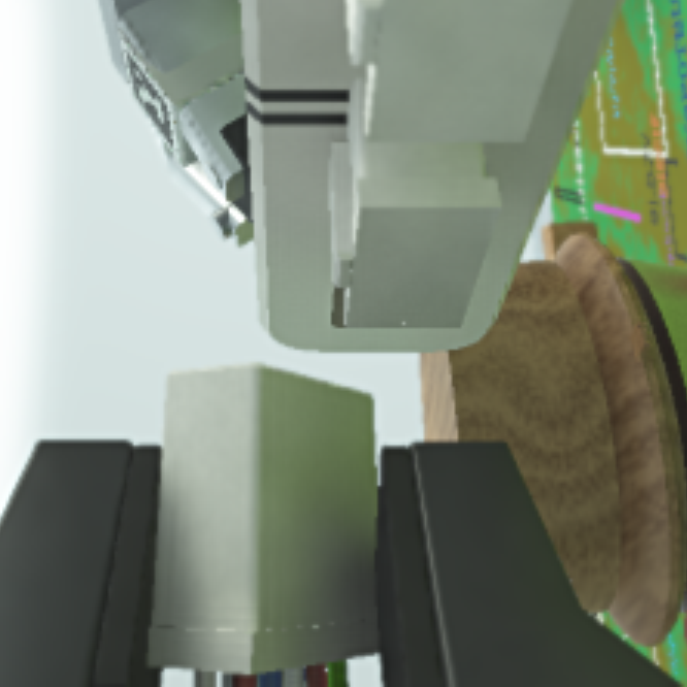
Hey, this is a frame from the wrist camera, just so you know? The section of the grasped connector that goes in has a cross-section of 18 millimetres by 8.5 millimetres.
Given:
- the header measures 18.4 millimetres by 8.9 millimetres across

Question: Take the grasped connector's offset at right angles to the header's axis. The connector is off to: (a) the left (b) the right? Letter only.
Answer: a

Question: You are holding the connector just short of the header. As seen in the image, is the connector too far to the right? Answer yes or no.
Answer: No

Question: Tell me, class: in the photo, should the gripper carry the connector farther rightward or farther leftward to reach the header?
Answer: It should carry it farther rightward.

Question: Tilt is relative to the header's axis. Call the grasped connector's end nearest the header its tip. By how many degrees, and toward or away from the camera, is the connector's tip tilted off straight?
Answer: 10 degrees, toward the camera.

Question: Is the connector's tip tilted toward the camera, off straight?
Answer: Yes.

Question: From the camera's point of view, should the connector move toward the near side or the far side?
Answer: Toward the far side.

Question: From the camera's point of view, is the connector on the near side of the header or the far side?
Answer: The near side.
